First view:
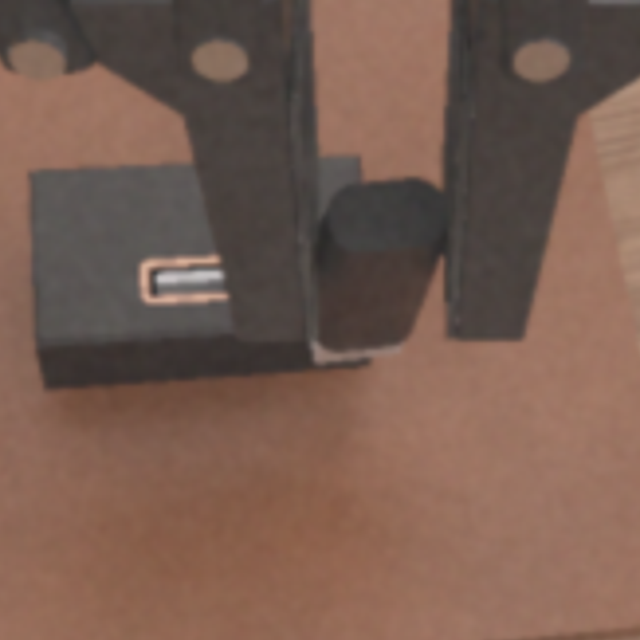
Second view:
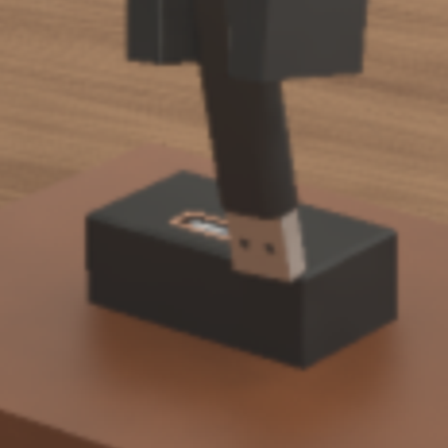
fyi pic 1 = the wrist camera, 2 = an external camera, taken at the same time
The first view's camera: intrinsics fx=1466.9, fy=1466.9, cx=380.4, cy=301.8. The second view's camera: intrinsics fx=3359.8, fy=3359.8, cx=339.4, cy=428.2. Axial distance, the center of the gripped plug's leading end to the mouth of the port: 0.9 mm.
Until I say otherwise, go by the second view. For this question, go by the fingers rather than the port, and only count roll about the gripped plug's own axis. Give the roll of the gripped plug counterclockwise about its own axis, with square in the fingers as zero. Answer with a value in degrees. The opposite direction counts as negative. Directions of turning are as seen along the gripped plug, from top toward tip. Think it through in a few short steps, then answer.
Across its tip, its midline runs from (241, 264) to (298, 276)
Square in the fingers, that would run from (244, 262) to (295, 278)
So it's rolled about 8° counterclockwise
Answer: 8
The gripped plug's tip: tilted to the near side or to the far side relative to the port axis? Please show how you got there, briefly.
If it were straight, the gripped plug would be seen about 67° from end-on
It's seen about 64° from end-on
Its top leans 67 - 64 = 3° to the near side, so its tip points to the far side
Answer: far side
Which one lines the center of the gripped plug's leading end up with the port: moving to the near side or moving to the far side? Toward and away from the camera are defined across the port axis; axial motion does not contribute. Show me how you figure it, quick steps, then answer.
The second view: tip at (269, 270), port at (211, 225)
The first view: tip at (355, 343), port at (192, 279)
Let g be the gap along the axis, d the offset away from the second view's camera, and s the offset to the right in the second view
s ≈ 10.0 mm
In the second view it looks -7.6 mm out along the axis: 0.93 g + 0.37 d = -7.6
In the first view it looks 22.7 mm across the axis (right is positive): -0.69 d + 0.72 s = 22.7
Solving: g = 0.8 mm, d = -22.5 mm
Answer: far side
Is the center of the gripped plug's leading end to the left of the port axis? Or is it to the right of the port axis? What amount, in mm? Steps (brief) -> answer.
Tip at (269, 270), port at (211, 225)
Gap along the axis ≈ 0.9 mm
Pushed straight in, it lands at (269, 275)
Its miss has a component of 58.3 px right
Scale that way ≈ 5.85 px/mm
Offset = 58.3 / 5.85 = 10.0 mm
Answer: right, 10.0 mm
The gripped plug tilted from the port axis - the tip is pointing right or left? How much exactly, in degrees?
right, 8 deg
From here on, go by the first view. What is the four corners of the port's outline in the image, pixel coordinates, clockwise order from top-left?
(146, 266), (234, 261), (238, 292), (148, 298)
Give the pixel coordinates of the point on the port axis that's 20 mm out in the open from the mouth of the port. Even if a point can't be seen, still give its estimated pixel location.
(193, 213)
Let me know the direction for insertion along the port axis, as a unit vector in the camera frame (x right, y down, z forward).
[-0.13, 0.41, 0.90]
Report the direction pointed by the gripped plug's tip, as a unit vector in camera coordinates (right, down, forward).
[-0.08, 0.28, 0.96]
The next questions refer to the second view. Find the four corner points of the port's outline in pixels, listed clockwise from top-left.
(174, 222), (192, 213), (248, 229), (230, 238)
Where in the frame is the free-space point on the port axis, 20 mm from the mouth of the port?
(210, 117)
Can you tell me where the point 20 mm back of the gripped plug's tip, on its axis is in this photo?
(253, 163)
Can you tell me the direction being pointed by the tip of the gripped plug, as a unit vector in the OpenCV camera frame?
[0.13, 0.86, 0.49]
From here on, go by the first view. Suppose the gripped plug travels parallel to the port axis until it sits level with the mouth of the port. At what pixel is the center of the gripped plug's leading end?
(355, 345)
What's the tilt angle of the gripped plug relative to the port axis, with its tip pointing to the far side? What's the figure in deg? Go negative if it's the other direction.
9
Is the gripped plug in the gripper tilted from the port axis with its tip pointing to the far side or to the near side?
far side
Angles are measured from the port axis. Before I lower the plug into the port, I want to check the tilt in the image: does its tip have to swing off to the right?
No
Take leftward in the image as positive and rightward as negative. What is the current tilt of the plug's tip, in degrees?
-2°
